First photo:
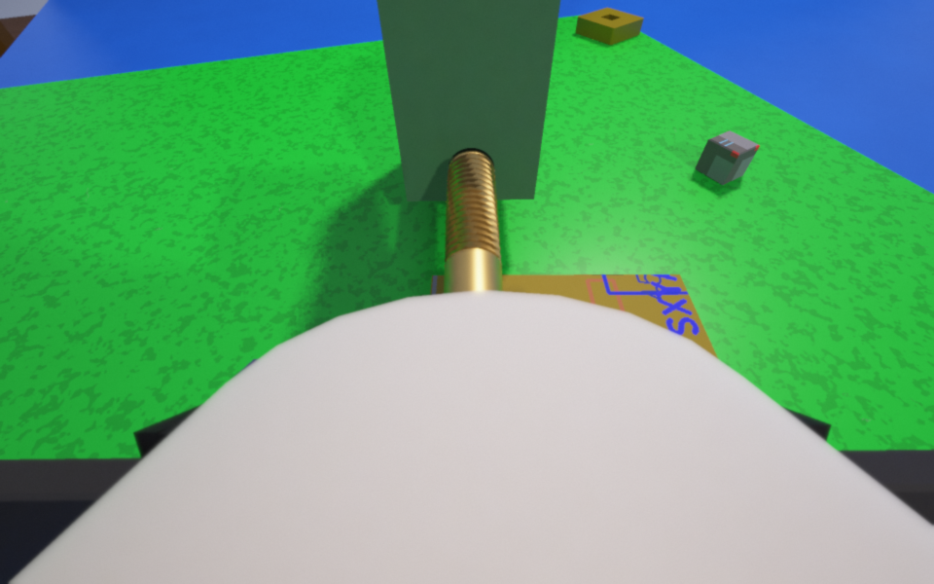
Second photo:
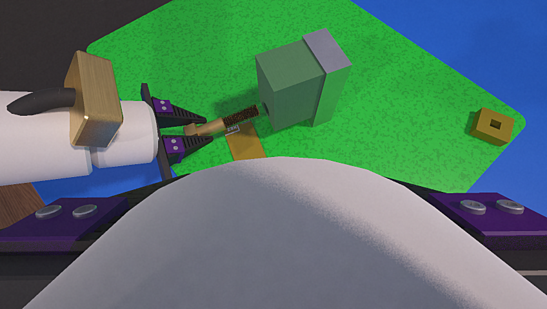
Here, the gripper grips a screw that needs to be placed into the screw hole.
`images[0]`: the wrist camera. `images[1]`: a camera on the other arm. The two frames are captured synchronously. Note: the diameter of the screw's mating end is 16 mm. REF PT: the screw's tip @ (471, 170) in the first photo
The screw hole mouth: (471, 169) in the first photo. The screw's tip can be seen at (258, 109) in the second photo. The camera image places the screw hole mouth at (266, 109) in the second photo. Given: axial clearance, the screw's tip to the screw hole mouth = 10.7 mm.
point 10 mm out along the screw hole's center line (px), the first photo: (471, 185)
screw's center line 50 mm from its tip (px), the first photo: (473, 287)
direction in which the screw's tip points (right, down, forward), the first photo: [-0.01, -0.80, 0.61]
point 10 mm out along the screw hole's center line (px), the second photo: (258, 112)
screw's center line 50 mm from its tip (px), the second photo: (218, 125)
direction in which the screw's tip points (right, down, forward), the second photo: [0.92, -0.39, 0.07]
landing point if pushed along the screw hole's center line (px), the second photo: (266, 106)
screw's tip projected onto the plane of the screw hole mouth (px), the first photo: (470, 153)

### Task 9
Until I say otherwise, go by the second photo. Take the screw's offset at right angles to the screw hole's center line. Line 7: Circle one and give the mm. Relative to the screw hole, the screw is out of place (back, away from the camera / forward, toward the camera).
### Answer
Forward, toward the camera, 5 mm

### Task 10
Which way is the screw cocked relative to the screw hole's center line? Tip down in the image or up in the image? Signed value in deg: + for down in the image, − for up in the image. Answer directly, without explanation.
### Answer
-1.9

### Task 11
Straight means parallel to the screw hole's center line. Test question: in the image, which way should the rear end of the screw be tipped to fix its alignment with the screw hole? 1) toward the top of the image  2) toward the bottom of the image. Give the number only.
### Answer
1

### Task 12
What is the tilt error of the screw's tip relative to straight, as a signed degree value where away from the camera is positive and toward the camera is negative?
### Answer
-3.0°

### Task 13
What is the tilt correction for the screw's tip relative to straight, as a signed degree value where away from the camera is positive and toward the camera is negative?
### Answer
+3.0°

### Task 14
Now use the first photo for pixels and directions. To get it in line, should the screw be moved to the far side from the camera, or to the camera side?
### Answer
To the far side from the camera, 6 mm.

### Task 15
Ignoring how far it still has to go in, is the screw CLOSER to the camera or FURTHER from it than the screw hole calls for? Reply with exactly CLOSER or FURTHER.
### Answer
CLOSER
